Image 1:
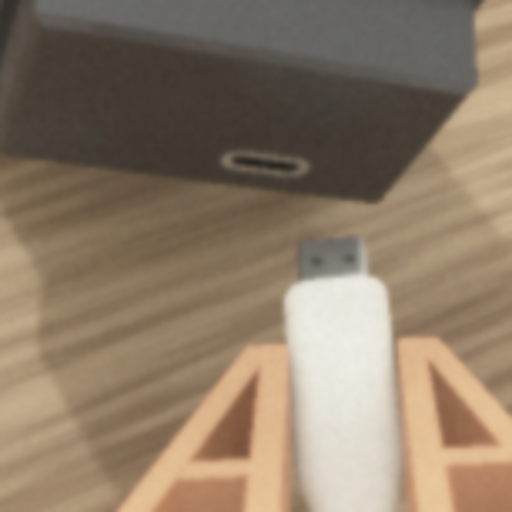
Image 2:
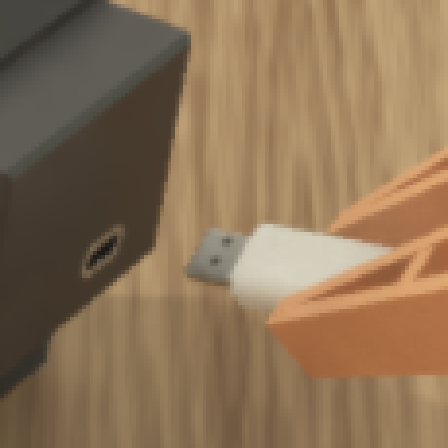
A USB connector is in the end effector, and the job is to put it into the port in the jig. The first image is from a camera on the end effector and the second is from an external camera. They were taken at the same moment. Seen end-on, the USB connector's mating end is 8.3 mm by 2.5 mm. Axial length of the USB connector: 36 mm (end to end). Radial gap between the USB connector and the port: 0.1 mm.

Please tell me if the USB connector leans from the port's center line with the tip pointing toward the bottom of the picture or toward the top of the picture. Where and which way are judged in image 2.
Down
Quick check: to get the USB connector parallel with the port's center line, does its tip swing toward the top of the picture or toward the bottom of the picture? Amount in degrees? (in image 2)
Up, 9.5°
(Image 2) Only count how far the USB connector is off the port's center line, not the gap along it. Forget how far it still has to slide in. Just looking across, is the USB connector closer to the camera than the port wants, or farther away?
farther away
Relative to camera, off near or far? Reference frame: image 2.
Far
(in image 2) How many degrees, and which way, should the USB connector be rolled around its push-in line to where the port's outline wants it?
19.3° clockwise.
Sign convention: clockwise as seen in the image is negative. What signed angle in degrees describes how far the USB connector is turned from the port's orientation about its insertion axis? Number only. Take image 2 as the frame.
19.3
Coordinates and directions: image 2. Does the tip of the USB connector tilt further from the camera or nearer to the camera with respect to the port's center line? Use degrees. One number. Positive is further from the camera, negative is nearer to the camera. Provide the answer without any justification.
5.1
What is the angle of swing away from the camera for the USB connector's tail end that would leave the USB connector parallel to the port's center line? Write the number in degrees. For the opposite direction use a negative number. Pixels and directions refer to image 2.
5.1
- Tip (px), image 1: (330, 242)
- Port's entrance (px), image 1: (265, 163)
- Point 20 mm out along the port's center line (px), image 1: (262, 320)
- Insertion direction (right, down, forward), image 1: [-0.05, -0.87, 0.48]
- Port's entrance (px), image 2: (102, 251)
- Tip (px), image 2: (198, 253)
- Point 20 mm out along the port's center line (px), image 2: (247, 309)
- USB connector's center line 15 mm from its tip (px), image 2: (309, 276)
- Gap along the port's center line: 9.3 mm
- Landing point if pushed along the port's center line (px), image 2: (132, 227)
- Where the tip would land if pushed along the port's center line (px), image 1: (330, 173)
